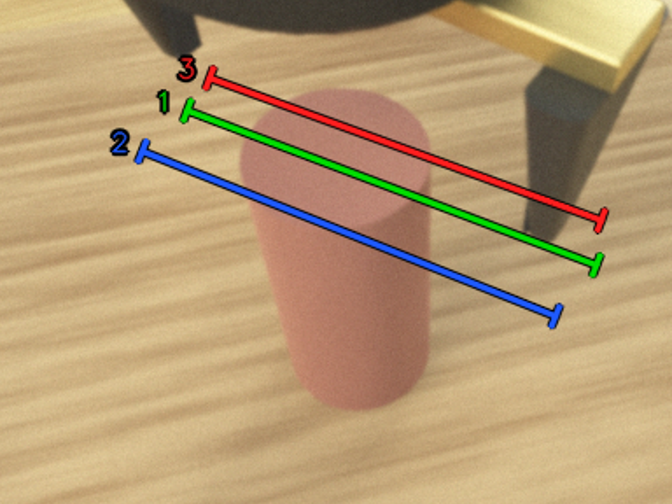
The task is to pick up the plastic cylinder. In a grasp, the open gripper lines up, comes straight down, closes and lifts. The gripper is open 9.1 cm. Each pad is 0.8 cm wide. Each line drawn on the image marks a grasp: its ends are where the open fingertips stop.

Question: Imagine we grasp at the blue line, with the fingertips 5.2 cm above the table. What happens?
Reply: It's held firmly, and lifts cleanly.
